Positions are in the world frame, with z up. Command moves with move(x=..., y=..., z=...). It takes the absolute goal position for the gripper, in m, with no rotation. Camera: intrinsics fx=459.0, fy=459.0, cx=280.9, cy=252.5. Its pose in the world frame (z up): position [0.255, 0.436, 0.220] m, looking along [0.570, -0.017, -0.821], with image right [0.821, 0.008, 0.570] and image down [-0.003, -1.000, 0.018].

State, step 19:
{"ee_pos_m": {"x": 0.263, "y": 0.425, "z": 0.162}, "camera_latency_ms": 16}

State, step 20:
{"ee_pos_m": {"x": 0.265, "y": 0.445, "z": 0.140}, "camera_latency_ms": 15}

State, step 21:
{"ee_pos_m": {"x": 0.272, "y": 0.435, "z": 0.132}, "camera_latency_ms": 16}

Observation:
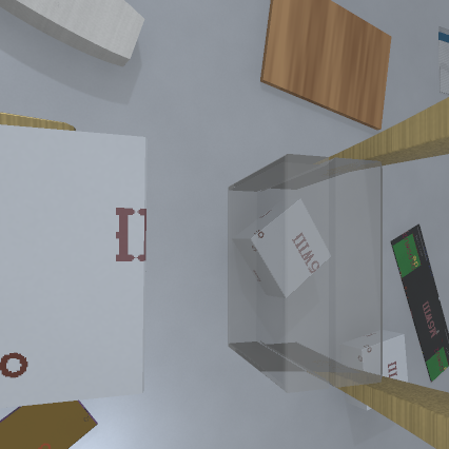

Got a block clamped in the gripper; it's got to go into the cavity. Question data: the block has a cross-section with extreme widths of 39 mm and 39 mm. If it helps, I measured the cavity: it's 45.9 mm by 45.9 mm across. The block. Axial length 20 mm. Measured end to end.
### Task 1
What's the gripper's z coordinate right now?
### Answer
0.132
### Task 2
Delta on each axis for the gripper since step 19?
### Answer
{"x": 0.009, "y": 0.010, "z": -0.030}
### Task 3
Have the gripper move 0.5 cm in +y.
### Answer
move(x=0.272, y=0.440, z=0.132)
